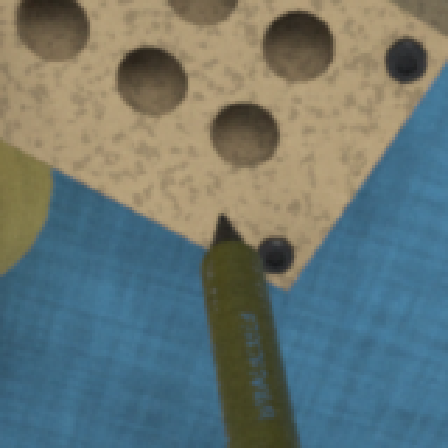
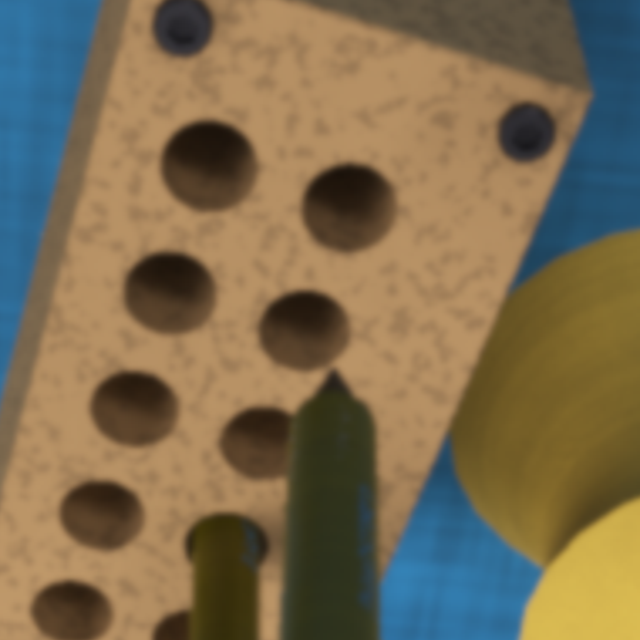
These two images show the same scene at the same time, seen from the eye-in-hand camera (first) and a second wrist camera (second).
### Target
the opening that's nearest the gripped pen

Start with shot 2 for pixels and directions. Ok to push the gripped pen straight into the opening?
Not yet. Swing the gripped pen's tail end 8° further from the camera, pivoting on its leading end. Move the gripped pen 3 mm to the right and 2 mm nearer to the camera. Then guide it straight in.
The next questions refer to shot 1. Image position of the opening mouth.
[244, 135]
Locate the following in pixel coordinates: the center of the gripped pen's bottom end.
[222, 215]
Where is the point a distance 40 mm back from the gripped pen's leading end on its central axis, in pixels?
[253, 390]
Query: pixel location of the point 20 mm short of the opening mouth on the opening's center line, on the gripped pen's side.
[240, 203]
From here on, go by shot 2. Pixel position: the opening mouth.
[349, 208]
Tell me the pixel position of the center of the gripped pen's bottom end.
[334, 371]
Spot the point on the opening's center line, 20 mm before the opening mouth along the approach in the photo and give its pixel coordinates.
[356, 304]
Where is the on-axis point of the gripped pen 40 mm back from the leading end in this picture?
[330, 571]
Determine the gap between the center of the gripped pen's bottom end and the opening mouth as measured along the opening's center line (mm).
28 mm
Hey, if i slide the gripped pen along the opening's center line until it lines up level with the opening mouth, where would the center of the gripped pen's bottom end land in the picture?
[326, 231]
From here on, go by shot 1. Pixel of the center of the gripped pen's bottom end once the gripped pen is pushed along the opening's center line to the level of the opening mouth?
[230, 116]
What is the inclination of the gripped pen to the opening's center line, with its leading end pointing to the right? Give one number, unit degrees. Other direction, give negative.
-8
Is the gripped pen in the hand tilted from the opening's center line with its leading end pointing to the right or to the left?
Left
